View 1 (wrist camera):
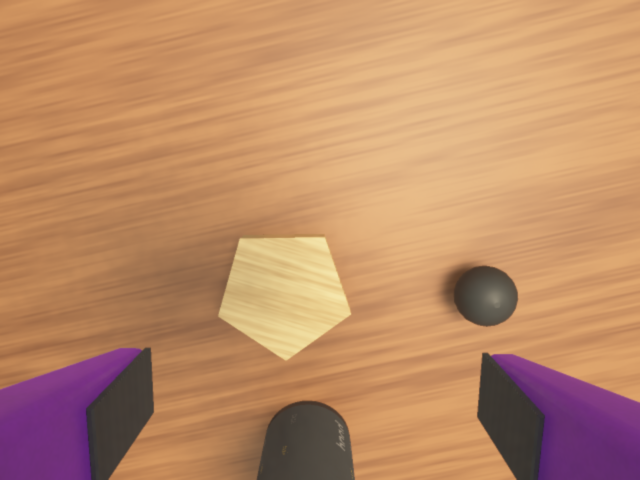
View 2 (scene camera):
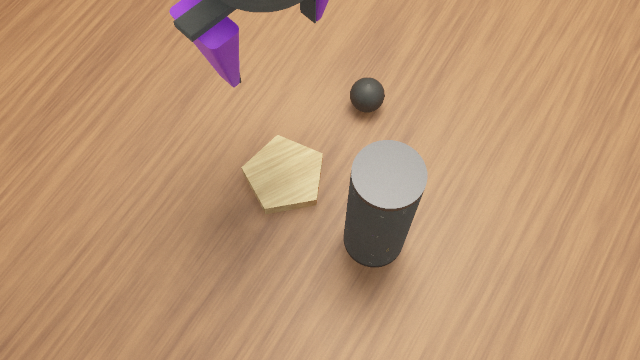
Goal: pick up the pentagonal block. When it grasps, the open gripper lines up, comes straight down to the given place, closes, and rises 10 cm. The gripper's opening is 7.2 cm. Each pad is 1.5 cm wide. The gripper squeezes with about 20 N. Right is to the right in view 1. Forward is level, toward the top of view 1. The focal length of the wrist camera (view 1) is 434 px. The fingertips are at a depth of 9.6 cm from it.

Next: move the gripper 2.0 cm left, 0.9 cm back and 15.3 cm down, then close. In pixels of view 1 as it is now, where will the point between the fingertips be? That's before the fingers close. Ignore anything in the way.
(283, 266)

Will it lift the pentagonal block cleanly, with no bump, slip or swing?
Yes

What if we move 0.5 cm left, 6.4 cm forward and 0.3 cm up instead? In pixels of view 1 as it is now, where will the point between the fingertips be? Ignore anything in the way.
(289, 77)

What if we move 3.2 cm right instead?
(459, 382)
